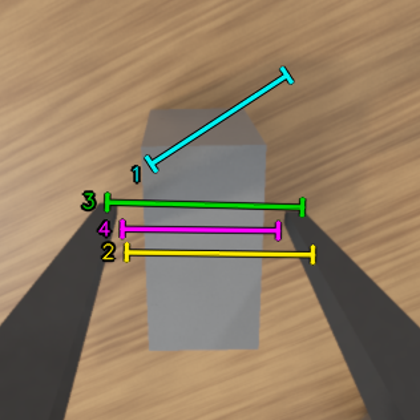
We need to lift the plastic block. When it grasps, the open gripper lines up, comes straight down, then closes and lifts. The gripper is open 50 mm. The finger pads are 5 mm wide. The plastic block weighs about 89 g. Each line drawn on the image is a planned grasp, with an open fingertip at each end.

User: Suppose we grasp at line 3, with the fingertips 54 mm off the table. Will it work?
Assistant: No
